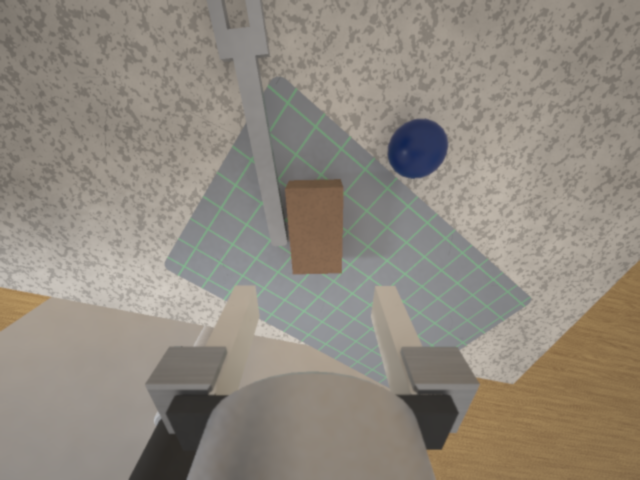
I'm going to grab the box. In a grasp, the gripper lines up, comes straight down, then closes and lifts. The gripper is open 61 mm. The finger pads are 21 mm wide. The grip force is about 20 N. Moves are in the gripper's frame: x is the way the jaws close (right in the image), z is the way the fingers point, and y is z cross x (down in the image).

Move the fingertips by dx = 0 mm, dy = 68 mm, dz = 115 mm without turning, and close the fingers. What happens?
The fingers miss it, and close on air.
